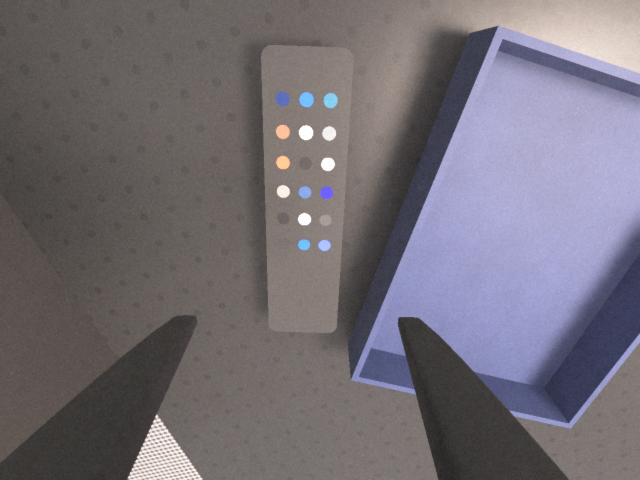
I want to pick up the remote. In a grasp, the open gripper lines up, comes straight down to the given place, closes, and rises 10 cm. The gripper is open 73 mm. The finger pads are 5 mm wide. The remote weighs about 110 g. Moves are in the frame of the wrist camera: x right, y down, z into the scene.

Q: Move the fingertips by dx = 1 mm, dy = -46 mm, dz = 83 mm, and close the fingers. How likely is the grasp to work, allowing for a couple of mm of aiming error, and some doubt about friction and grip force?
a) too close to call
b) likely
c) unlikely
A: b
